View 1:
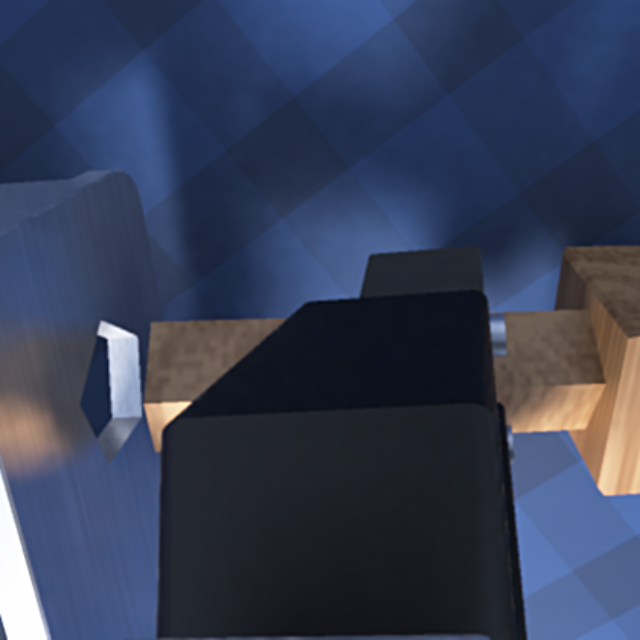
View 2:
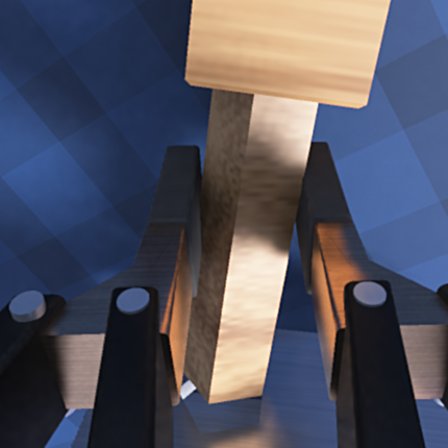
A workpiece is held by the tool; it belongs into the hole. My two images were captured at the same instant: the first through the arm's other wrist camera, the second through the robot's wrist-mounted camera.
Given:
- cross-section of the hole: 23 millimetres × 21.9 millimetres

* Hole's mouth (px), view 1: (115, 387)
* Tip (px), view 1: (157, 380)
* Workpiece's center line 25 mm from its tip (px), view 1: (308, 374)
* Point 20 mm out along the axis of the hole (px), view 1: (234, 381)
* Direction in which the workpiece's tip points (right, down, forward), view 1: [-0.99, 0.01, -0.14]
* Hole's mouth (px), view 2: (223, 394)
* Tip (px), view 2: (224, 372)
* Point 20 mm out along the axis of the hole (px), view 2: (223, 338)
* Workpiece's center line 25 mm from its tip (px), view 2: (237, 287)
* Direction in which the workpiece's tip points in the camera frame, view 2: [-0.14, 0.93, 0.34]
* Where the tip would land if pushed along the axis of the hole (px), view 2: (224, 389)
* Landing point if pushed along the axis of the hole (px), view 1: (119, 382)
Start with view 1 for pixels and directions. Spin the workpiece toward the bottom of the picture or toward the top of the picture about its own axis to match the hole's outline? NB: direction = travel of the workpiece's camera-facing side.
Up
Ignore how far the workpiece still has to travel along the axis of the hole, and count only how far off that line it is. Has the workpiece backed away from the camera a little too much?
Yes
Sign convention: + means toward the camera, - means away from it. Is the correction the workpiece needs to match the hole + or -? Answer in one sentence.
The correction is +.
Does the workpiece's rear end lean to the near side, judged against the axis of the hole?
No
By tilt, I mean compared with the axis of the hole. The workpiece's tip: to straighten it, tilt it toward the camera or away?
Away, by 11.7°.
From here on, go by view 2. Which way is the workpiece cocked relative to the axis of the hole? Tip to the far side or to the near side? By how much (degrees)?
8.9° to the near side
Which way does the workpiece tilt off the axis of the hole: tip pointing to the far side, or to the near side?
Near side
